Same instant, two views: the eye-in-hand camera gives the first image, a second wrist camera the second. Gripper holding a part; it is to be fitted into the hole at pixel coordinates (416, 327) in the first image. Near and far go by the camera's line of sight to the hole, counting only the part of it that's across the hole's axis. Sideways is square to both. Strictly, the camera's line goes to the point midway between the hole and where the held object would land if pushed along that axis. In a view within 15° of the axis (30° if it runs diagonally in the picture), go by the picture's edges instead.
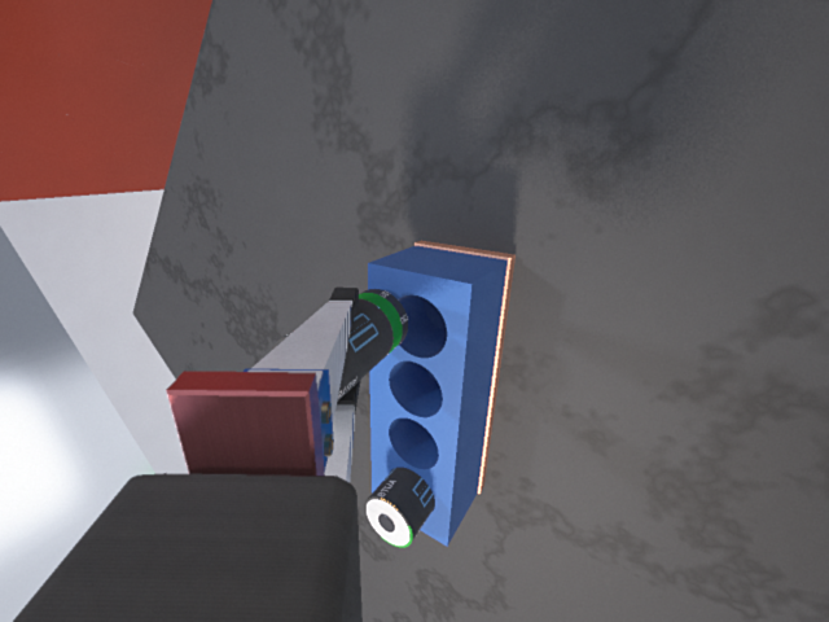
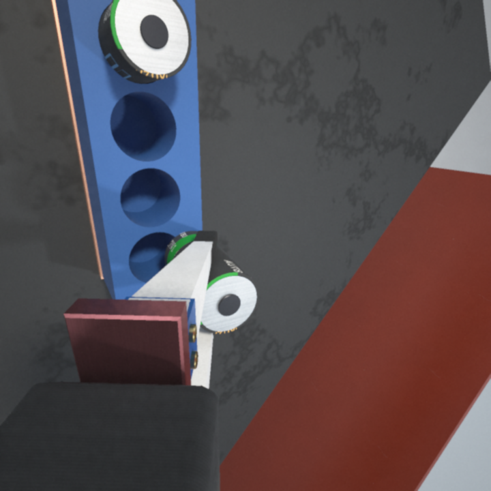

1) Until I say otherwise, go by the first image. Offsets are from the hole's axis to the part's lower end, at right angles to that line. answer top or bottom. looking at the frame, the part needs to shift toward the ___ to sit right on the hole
bottom
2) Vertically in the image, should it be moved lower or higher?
Lower
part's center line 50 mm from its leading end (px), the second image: (220, 293)
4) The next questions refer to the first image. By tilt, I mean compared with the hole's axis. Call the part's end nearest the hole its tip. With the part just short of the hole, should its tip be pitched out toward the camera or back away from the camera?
Out toward the camera
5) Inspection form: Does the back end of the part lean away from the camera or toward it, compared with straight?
The back end leans 5° toward the camera.
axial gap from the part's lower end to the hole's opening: 3.7 mm
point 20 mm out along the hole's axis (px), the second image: (168, 271)
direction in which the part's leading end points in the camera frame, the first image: [0.46, -0.33, 0.82]
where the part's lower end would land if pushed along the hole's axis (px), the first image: (384, 316)
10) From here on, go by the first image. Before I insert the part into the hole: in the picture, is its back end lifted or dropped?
Dropped
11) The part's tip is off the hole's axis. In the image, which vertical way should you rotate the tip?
Down
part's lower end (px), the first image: (379, 318)
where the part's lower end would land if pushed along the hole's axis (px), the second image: (188, 253)
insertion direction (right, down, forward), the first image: [0.56, -0.31, 0.77]
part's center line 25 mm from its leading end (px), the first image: (353, 338)
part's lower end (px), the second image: (190, 255)
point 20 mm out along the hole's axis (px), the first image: (394, 342)
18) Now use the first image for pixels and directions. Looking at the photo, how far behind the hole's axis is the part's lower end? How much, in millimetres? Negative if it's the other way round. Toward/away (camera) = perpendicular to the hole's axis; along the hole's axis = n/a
14.7
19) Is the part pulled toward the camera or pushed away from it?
pushed
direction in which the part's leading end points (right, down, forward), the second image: [-0.44, -0.36, 0.82]
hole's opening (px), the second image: (157, 258)
